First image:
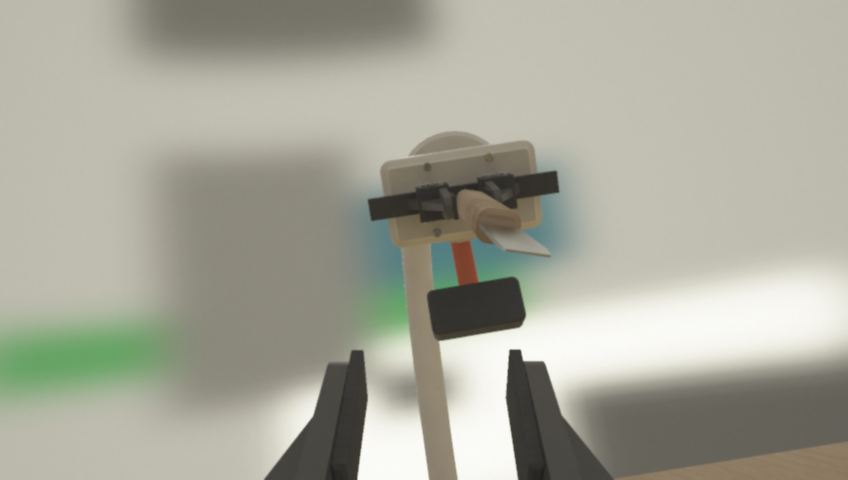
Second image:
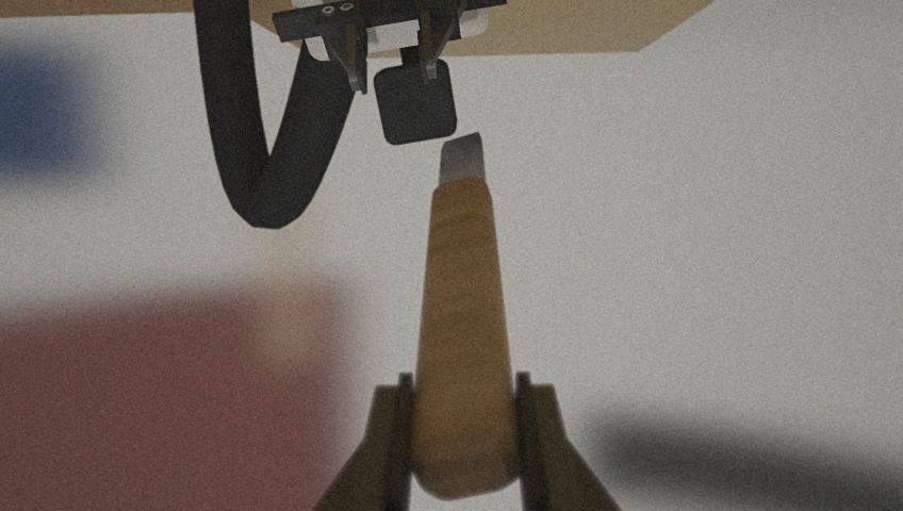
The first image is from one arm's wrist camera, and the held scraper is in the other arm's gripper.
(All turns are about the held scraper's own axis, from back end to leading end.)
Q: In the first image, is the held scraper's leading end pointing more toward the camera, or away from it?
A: toward
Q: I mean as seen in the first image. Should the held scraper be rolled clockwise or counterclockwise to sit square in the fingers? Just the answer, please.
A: counterclockwise
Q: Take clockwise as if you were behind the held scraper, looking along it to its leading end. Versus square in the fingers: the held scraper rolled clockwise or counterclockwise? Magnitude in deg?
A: counterclockwise, 17°
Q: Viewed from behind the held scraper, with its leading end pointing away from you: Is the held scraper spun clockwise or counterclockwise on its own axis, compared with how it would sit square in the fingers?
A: counterclockwise
